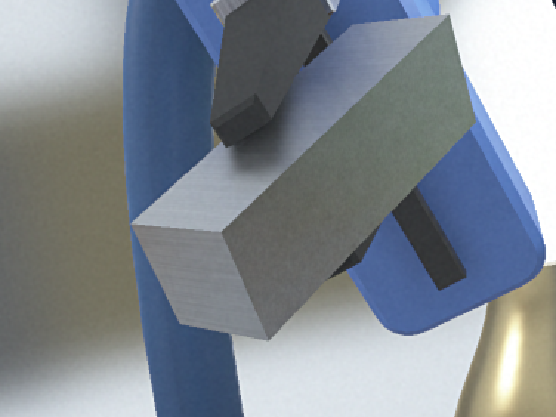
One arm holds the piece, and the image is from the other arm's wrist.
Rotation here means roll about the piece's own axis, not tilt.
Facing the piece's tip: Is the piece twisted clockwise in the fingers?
yes
